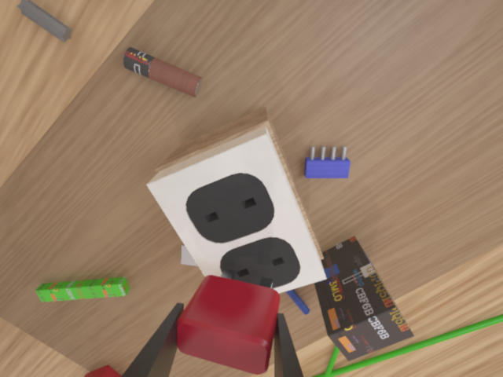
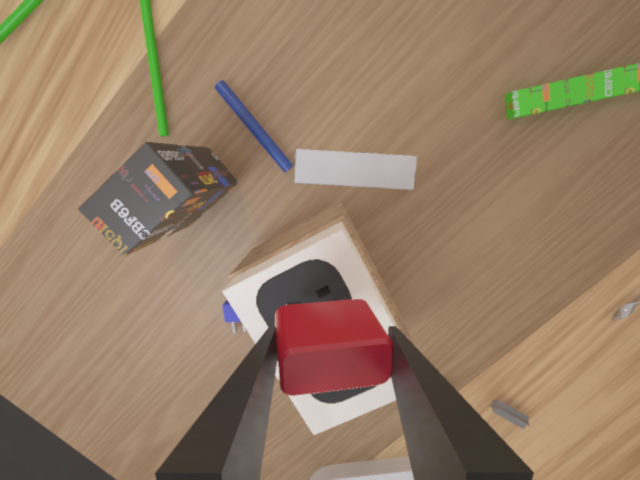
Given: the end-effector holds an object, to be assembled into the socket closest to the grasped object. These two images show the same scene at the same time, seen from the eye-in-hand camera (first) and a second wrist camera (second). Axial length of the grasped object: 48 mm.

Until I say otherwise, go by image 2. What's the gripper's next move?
Tilt the object's rear end 12 deg to the left and 2 deg nearer to the camera, pivoting on its tip. Roll it 28 deg anticlockwise, as seen from its rear end. Shift the object 6.2 mm to the left and 3.0 mm further from the camera. Then guide it straight in.
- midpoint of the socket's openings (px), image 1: (260, 267)
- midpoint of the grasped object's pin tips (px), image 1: (248, 276)
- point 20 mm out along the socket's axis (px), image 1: (260, 293)
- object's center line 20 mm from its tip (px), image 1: (238, 300)
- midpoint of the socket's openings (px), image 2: (303, 301)
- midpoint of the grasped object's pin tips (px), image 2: (316, 302)
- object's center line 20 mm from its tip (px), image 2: (324, 325)
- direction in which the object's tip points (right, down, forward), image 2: [-0.17, -0.30, 0.94]
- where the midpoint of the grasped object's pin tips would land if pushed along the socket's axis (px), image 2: (316, 298)
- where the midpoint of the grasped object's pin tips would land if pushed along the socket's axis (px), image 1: (248, 269)
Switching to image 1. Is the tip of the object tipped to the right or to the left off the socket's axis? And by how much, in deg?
right, 12 deg
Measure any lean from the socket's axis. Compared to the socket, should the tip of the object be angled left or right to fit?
Left.
